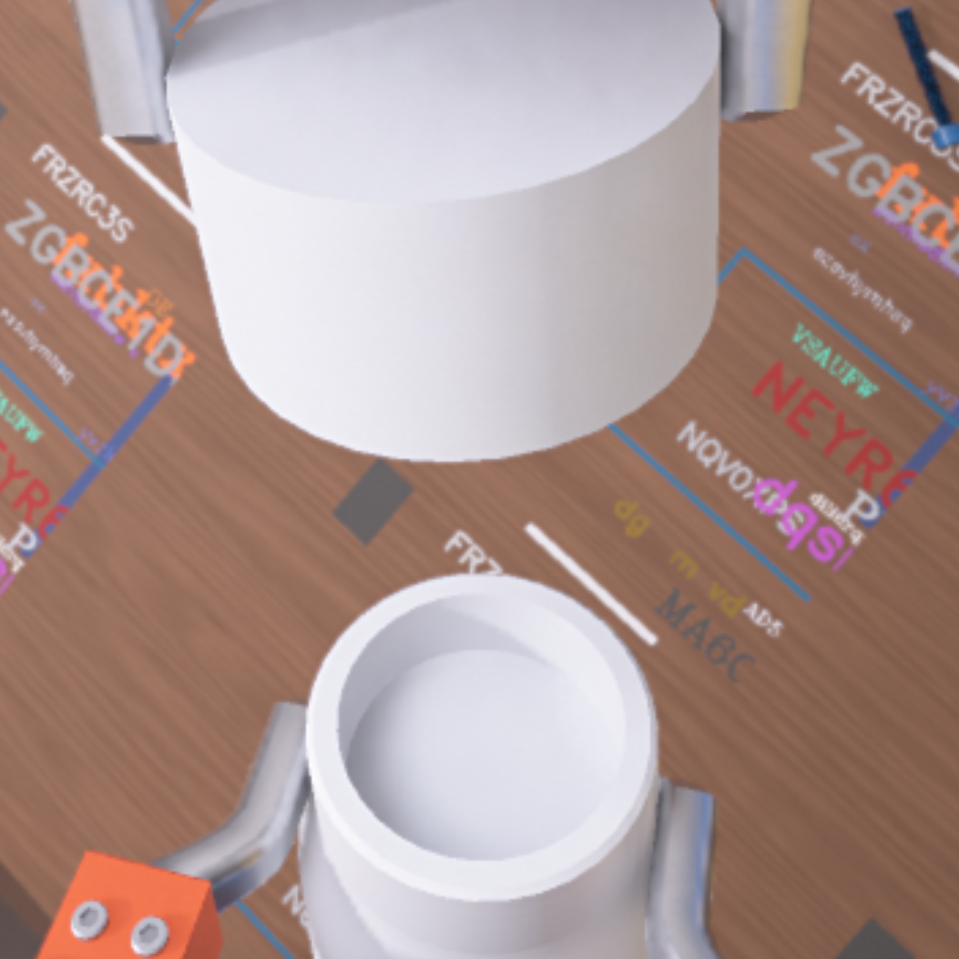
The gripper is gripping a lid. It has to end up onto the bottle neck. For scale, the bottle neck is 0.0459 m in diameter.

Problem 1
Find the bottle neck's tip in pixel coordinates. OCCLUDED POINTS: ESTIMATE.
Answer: (479, 715)

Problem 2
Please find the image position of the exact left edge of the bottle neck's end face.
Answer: (312, 719)

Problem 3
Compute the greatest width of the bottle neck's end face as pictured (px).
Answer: 338 px

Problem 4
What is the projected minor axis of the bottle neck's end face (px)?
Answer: 312 px

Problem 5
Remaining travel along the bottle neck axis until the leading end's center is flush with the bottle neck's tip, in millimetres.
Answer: 70.6 mm

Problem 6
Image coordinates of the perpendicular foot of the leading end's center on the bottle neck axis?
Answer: (460, 308)

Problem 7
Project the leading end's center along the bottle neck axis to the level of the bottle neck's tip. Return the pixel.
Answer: (482, 681)

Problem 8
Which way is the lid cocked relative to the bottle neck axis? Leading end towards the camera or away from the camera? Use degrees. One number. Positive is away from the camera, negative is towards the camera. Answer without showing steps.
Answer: -1

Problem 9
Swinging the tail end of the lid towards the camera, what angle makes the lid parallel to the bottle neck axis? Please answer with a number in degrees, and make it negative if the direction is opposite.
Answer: 1

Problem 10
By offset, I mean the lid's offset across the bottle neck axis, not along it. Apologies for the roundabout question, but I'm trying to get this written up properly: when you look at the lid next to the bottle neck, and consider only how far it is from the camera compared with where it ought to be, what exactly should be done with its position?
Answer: Move it closer to the camera

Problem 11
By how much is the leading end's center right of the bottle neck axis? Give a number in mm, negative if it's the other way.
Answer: 0.6

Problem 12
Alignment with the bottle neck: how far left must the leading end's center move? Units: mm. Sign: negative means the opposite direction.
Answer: 0.6

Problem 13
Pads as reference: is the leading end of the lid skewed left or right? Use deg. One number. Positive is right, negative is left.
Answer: 3

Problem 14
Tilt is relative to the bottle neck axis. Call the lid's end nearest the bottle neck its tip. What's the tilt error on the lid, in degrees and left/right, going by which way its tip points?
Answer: 3° right

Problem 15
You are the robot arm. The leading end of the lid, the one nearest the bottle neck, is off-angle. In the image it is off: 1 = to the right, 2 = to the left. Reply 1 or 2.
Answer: 1
